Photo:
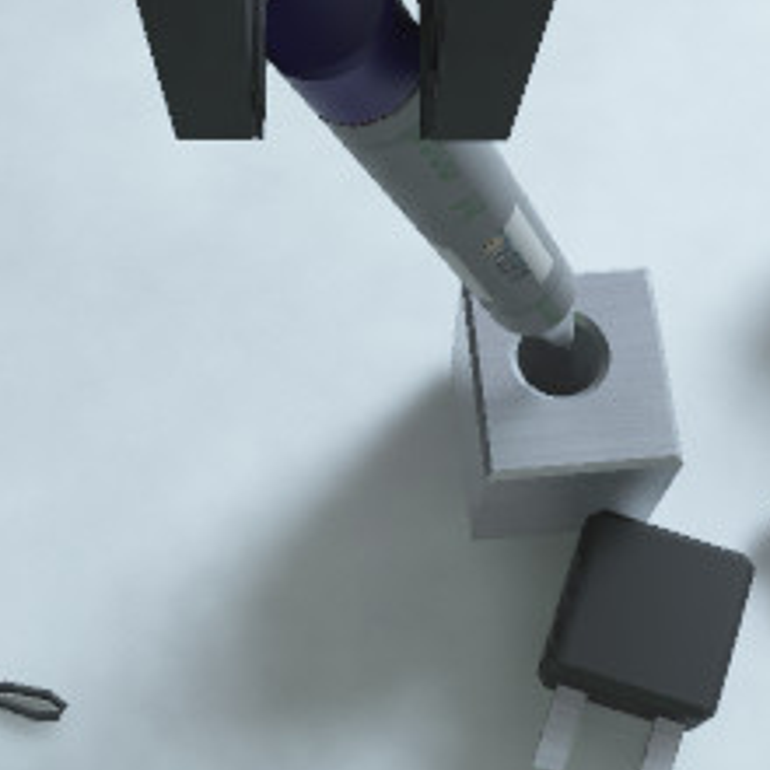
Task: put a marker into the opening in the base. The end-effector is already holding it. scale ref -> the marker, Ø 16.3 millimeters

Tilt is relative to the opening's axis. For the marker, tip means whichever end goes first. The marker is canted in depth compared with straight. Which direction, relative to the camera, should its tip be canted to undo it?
Toward the camera
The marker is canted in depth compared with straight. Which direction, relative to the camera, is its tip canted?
Away from the camera
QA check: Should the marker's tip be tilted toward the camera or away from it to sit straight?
The tip should be tilted 12° toward the camera.
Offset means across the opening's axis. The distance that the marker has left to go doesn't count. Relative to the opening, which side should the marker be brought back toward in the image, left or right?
Left
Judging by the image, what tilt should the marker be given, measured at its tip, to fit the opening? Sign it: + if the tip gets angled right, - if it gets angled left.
-16°
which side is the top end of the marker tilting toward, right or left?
left
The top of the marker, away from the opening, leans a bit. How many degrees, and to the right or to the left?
16° to the left
